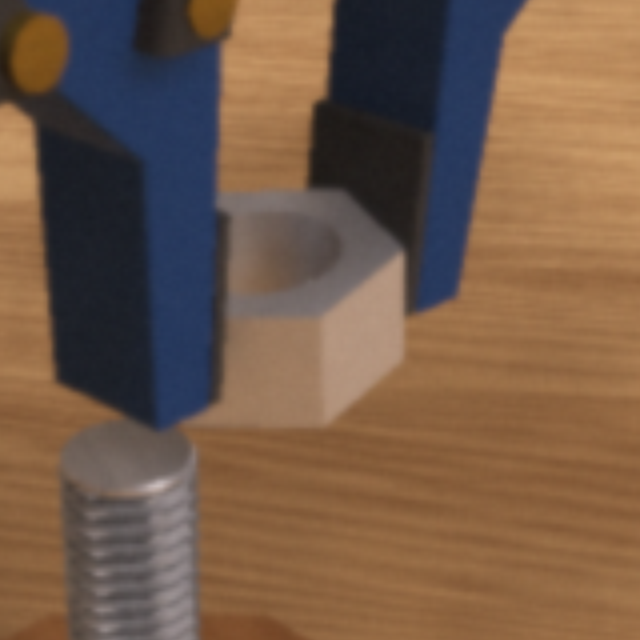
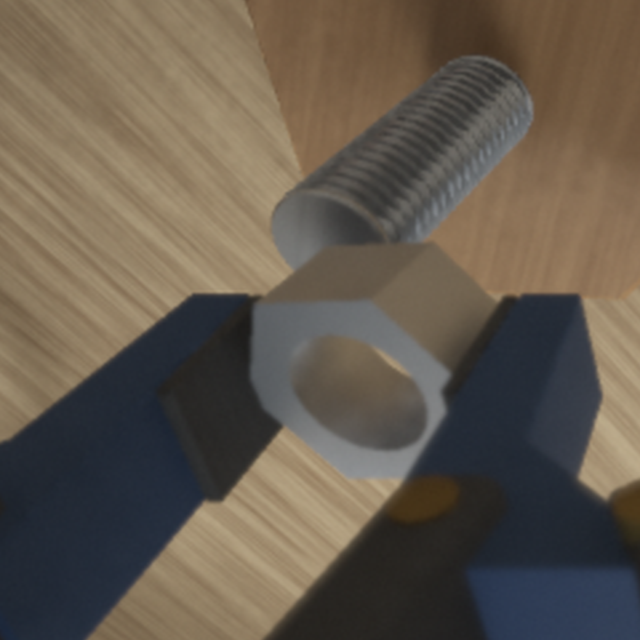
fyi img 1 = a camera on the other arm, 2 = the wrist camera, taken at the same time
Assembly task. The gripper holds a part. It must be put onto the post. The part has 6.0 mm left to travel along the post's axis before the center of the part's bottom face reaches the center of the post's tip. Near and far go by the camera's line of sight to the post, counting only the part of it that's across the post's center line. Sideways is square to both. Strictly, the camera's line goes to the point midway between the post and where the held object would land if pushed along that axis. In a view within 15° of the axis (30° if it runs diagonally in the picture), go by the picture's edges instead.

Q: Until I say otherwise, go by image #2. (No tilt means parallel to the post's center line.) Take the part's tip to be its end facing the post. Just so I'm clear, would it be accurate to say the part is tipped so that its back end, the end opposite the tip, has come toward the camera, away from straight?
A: No
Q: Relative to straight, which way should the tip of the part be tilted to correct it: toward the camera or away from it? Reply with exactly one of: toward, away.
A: away
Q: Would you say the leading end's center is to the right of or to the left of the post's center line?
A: Right
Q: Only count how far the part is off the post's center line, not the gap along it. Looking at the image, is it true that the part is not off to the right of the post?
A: No
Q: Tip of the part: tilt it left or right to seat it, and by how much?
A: Left by 2.7°
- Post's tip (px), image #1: (127, 452)
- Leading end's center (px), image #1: (265, 362)
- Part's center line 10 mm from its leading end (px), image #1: (261, 253)
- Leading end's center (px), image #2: (421, 331)
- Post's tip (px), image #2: (328, 245)
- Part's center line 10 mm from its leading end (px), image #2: (360, 393)
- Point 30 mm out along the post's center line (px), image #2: (119, 437)
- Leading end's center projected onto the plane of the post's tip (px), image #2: (449, 297)
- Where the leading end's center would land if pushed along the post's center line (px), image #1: (264, 426)
